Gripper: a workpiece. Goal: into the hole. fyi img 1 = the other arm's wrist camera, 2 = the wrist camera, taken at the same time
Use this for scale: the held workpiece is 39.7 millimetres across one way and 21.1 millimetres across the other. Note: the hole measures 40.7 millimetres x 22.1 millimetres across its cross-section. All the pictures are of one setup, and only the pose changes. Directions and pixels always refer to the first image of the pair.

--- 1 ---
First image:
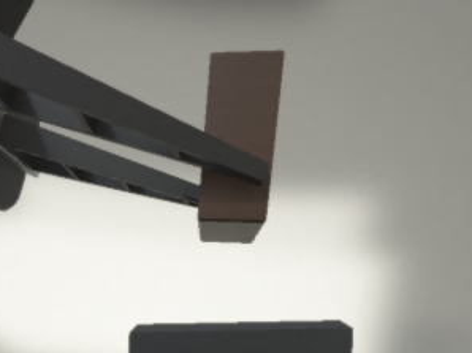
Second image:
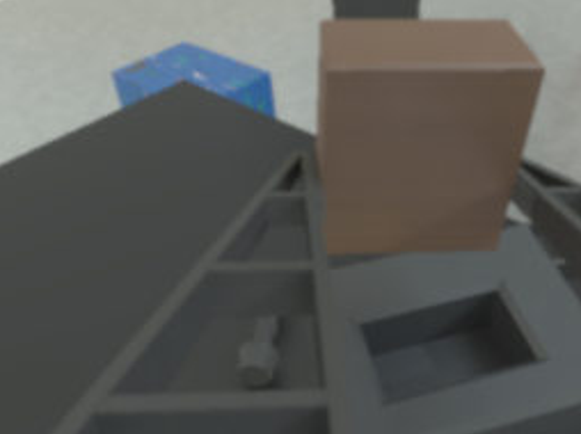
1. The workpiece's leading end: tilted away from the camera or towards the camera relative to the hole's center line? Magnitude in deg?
4.5° away

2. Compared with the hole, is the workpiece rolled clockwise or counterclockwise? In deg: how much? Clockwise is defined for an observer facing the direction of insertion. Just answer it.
11.1° clockwise

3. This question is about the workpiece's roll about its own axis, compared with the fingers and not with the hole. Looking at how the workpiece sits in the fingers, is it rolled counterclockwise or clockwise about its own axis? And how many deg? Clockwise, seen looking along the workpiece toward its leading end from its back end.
0.0°

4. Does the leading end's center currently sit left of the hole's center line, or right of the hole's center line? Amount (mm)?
10.3 mm right

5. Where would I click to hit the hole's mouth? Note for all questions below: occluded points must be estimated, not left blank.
(198, 329)

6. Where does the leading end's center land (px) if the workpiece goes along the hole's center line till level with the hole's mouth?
(228, 329)

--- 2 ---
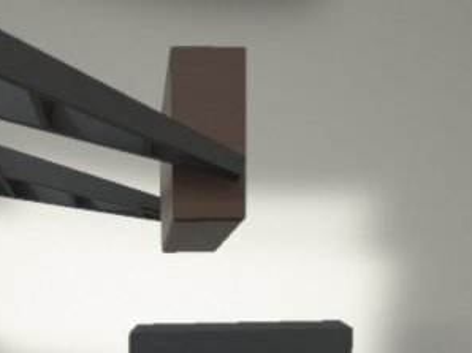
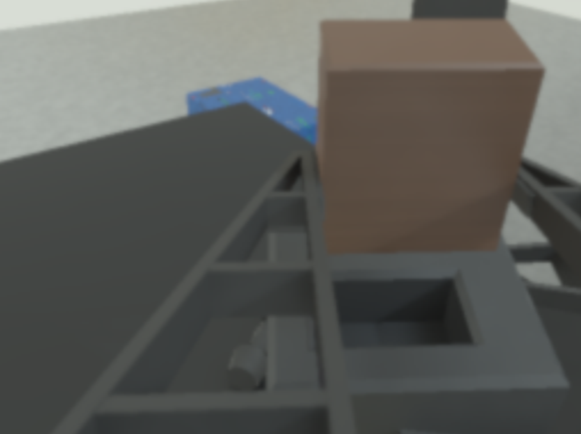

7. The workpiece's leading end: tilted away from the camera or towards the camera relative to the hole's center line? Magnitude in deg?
0.0°

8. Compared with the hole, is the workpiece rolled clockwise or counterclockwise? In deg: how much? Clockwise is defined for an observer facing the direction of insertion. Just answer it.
0.0°

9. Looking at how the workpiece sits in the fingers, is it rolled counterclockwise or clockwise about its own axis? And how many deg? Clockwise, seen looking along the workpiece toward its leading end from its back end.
0.0°

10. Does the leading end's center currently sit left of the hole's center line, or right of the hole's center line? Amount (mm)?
0.0 mm

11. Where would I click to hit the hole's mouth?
(198, 329)

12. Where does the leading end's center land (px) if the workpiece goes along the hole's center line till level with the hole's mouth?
(198, 329)

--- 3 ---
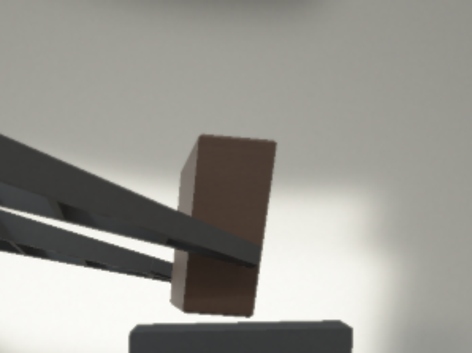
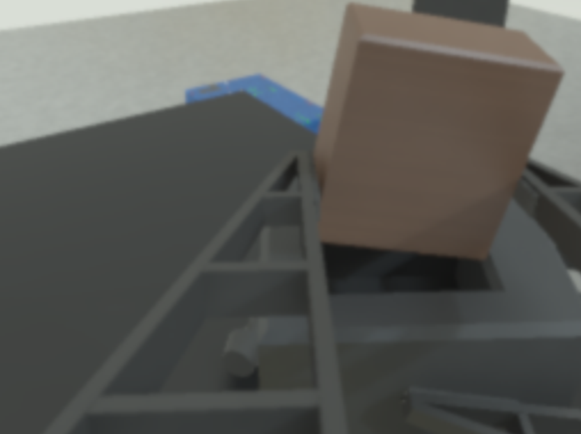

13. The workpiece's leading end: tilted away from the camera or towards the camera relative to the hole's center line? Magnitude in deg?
8.9° away

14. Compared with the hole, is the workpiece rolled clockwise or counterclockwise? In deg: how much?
0.0°

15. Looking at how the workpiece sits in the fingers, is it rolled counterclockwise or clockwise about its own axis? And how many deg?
0.4° counterclockwise

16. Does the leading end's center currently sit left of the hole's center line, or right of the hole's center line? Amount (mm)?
2.4 mm right

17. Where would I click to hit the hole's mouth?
(198, 329)

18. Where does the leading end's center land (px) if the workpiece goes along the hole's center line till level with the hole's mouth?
(205, 329)
